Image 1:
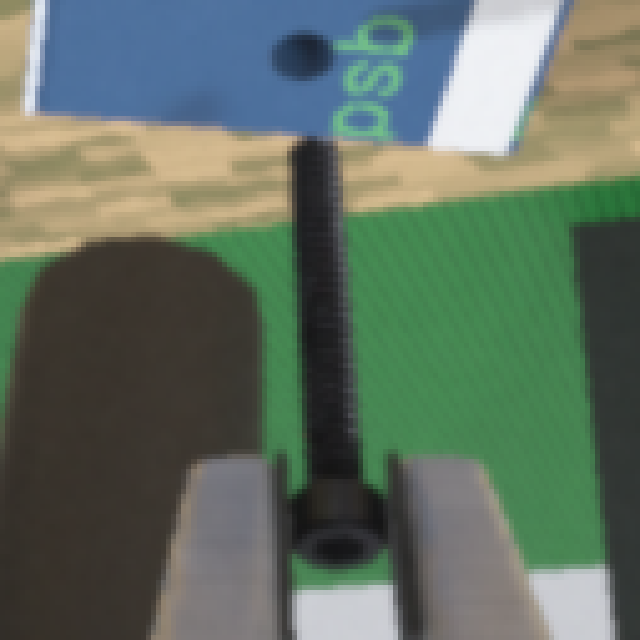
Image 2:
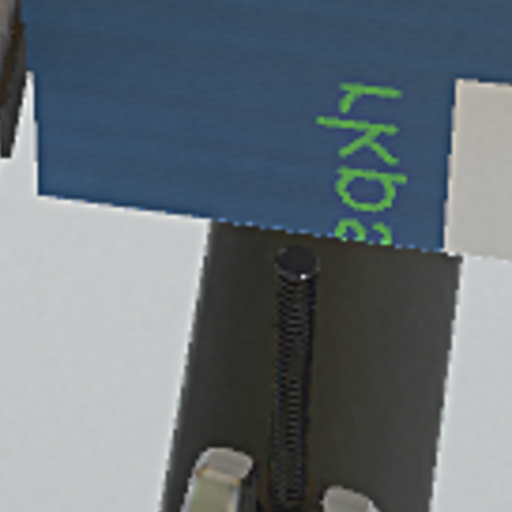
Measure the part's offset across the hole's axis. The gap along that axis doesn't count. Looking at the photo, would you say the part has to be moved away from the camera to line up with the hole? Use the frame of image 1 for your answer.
Yes
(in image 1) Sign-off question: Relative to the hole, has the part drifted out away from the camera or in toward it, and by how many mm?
In toward the camera, 2 mm
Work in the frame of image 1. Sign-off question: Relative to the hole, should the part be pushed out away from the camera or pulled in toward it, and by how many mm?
Out away from the camera, 2 mm
